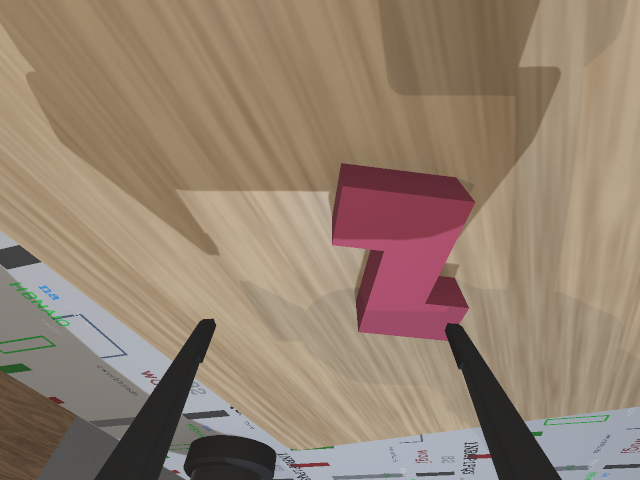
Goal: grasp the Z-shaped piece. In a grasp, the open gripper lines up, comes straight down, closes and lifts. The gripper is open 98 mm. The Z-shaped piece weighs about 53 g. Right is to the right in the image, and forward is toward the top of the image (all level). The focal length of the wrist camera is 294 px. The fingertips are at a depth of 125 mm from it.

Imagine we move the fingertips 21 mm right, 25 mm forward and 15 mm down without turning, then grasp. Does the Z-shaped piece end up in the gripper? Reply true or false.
true

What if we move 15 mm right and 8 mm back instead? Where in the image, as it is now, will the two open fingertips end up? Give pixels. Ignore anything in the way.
(252, 333) and (475, 338)

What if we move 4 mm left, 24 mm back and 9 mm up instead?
(212, 371) and (429, 376)
